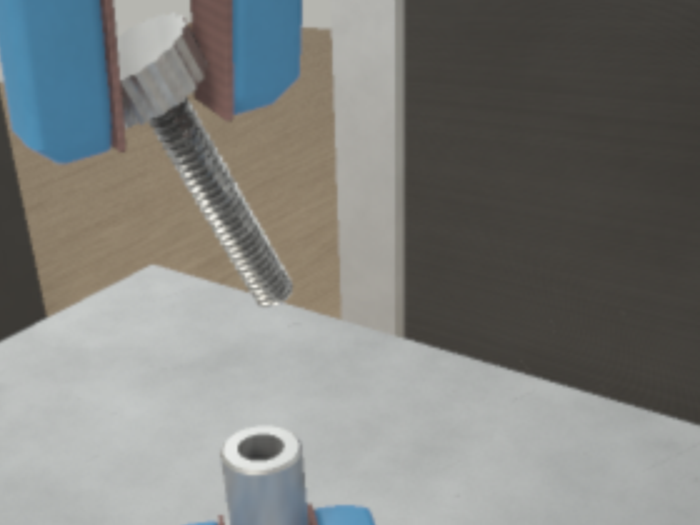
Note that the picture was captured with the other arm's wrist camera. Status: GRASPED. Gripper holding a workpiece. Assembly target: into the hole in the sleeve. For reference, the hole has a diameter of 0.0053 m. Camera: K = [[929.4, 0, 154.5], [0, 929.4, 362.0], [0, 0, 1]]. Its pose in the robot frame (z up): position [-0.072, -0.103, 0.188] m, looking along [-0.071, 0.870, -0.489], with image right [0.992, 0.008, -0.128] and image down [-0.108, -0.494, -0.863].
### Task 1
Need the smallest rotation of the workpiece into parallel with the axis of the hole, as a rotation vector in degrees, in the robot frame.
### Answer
[-11, 21, 0]

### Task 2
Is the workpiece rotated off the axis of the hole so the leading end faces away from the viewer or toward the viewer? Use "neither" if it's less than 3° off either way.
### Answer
Away

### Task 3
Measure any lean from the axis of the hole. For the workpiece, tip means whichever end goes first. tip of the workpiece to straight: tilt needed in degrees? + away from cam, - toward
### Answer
-13°

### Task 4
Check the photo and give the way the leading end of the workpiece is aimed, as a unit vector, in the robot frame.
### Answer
[0.37, 0.19, -0.91]

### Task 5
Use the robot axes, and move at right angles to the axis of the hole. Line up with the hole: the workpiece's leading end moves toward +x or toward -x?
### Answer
-x

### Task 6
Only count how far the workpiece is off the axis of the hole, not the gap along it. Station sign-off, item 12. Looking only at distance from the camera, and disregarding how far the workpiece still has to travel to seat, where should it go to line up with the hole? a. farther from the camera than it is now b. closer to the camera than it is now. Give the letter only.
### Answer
a

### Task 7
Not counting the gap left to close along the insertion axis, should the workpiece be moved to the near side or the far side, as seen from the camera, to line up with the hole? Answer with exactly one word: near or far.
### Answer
far

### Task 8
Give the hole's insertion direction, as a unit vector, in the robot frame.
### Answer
[0.02, 0.00, -1.00]

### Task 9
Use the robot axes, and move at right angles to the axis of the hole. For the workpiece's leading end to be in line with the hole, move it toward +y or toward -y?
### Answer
+y

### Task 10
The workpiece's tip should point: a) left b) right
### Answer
a

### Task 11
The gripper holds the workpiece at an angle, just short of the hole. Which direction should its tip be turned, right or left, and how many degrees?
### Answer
Left, 20 degrees
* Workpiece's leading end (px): x=275, y=294
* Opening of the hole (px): x=260, y=447
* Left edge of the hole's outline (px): x=237, y=449
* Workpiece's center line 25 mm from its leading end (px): x=150, y=80
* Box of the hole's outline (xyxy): [237, 433, 284, 461]
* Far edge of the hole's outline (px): x=259, y=433
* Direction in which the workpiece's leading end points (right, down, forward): [0.48, 0.65, 0.58]
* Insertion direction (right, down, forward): [0.15, 0.86, 0.49]
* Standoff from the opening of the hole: 20.0 mm
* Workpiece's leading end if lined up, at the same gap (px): x=242, y=284
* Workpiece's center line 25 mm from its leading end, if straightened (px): x=250, y=27
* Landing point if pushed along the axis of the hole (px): x=290, y=460
